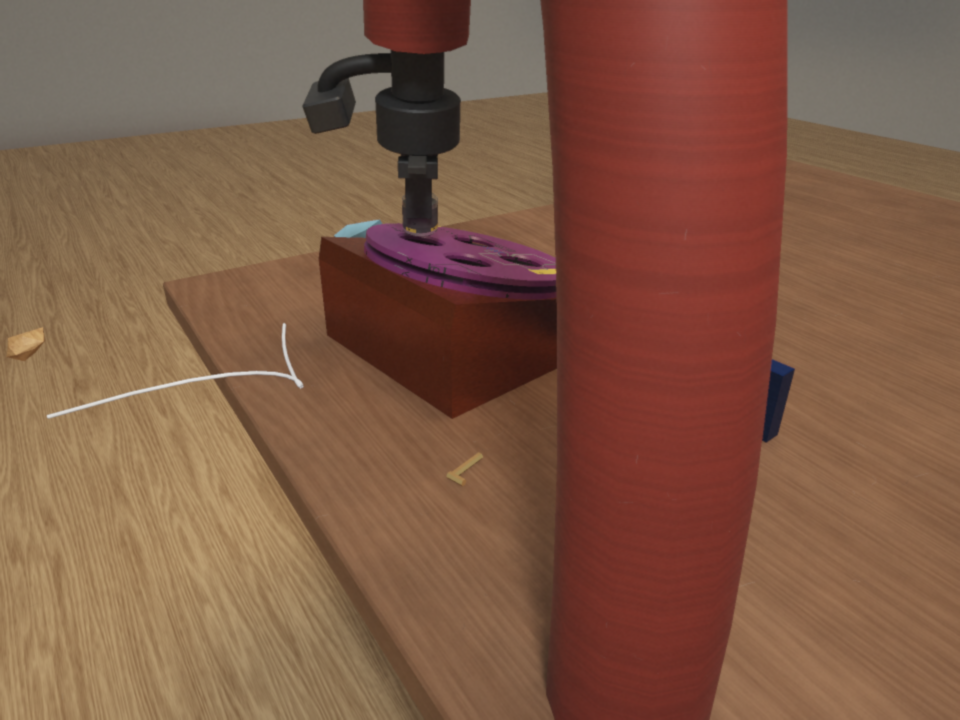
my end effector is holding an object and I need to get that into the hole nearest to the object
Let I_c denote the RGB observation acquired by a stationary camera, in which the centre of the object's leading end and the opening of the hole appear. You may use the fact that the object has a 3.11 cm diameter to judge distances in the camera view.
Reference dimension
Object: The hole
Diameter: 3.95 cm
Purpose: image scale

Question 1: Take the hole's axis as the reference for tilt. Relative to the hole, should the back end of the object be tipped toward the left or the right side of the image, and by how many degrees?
Toward the right side, 9 degrees
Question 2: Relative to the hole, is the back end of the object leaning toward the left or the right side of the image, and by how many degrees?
Toward the left side, 9 degrees
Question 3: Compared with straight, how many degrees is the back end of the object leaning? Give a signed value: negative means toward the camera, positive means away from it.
-18°
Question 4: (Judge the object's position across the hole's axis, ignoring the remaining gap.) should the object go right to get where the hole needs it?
yes
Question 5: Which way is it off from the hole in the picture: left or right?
Left
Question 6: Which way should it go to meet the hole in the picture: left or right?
Right
